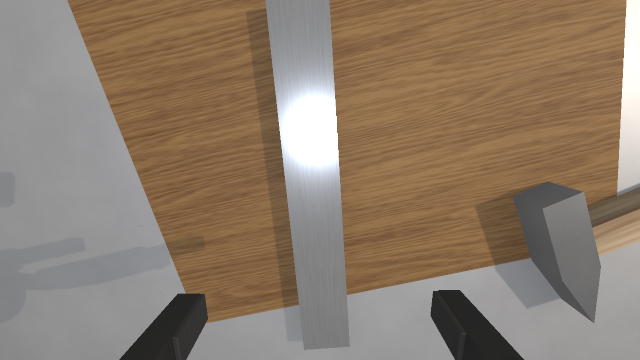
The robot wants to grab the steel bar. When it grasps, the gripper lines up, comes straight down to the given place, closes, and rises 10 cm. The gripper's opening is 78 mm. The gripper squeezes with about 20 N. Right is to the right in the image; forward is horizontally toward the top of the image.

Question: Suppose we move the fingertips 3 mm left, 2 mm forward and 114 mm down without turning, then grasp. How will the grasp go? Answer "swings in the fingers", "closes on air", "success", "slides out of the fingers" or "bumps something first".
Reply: success
